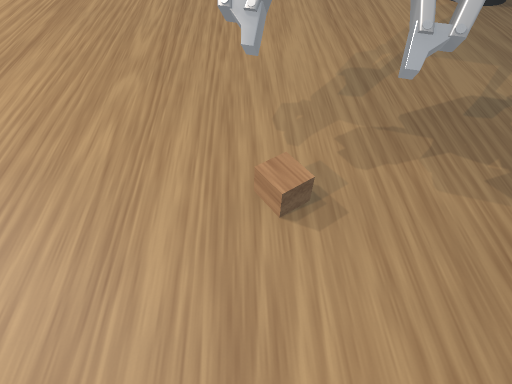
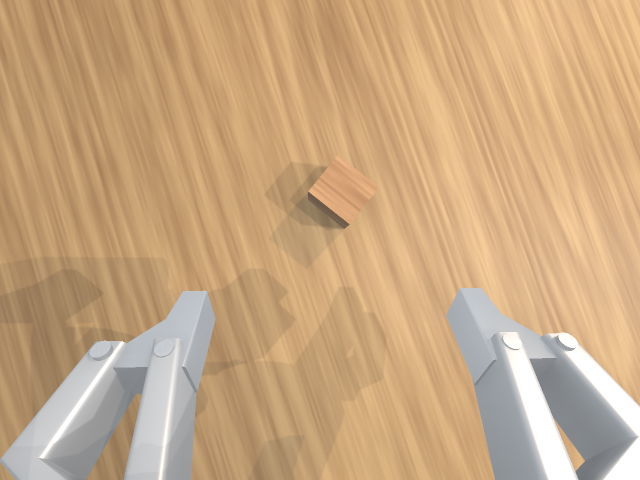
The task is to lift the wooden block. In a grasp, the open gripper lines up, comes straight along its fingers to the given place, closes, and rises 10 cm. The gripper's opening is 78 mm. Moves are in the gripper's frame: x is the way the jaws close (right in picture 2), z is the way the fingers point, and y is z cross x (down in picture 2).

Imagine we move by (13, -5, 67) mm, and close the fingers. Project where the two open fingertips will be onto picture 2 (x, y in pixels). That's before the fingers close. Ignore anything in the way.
(269, 182) and (433, 183)

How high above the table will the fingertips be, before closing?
17 mm

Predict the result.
It's held firmly, and lifts cleanly.

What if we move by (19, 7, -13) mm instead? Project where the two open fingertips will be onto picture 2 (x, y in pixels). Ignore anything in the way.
(269, 352) and (517, 347)
